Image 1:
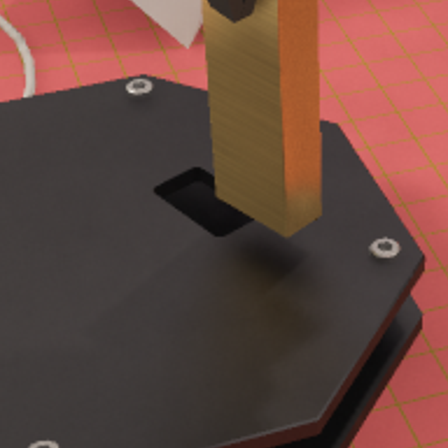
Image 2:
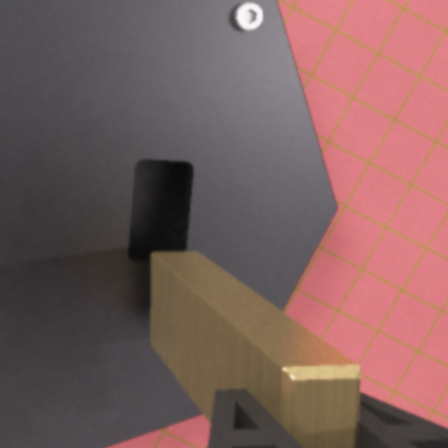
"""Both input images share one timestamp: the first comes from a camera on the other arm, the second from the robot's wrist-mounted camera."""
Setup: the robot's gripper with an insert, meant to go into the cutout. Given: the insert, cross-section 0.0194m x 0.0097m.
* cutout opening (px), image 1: (208, 201)
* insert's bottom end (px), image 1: (268, 209)
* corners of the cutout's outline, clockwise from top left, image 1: (149, 189), (197, 164), (267, 212), (219, 239)
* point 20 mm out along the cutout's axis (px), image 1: (201, 118)
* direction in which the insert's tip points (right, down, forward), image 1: [0.00, 0.75, 0.66]
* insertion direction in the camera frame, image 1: [0.00, 0.75, 0.66]
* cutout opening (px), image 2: (160, 212)
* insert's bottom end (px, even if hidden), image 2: (172, 296)
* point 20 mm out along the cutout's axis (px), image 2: (193, 233)
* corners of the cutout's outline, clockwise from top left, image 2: (135, 158), (194, 161), (185, 265), (127, 262)
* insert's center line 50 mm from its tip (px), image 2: (290, 413)
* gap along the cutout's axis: 5.8 mm
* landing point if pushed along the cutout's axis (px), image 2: (164, 288)
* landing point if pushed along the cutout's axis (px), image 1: (269, 233)
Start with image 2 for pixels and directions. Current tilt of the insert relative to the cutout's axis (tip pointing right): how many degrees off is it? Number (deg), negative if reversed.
0
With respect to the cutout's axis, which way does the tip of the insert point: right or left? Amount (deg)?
0 deg
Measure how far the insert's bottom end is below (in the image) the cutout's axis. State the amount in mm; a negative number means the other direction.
16.4
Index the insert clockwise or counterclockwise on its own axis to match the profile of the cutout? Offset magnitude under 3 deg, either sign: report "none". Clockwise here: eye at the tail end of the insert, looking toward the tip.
clockwise
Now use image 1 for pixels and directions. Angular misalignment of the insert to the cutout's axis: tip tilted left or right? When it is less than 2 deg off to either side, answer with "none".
none
